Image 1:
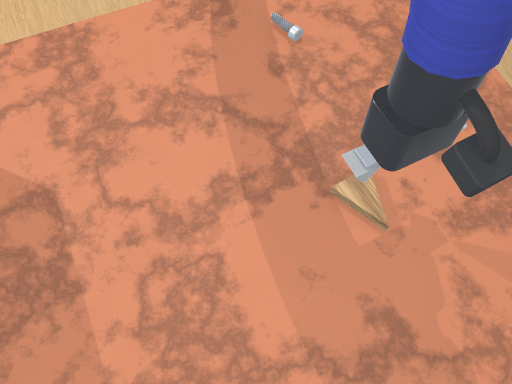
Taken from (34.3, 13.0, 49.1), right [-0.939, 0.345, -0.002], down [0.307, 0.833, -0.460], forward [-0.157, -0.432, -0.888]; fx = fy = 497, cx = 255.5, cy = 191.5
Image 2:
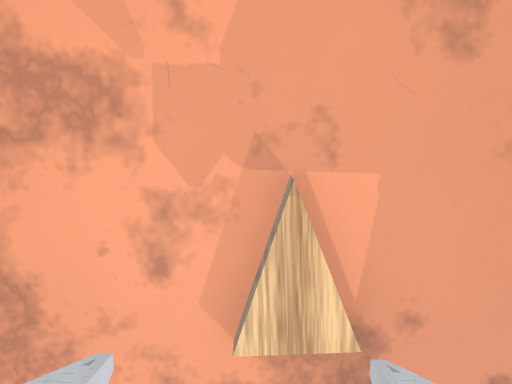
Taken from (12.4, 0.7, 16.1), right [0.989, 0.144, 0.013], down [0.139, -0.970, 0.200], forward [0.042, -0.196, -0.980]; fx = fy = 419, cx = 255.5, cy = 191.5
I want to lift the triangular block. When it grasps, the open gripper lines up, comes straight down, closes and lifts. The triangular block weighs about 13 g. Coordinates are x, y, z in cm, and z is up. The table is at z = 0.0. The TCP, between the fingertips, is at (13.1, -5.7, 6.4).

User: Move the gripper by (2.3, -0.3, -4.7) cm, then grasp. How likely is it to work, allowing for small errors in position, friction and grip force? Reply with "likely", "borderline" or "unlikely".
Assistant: unlikely

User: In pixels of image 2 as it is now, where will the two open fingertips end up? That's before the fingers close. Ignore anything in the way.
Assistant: (215, 299) and (393, 304)

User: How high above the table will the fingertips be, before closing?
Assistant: 1.7 cm

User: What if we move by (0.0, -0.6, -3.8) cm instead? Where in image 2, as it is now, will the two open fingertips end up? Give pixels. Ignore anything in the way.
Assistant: (147, 310) and (336, 315)

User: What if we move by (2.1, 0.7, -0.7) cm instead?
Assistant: (201, 331) and (442, 336)
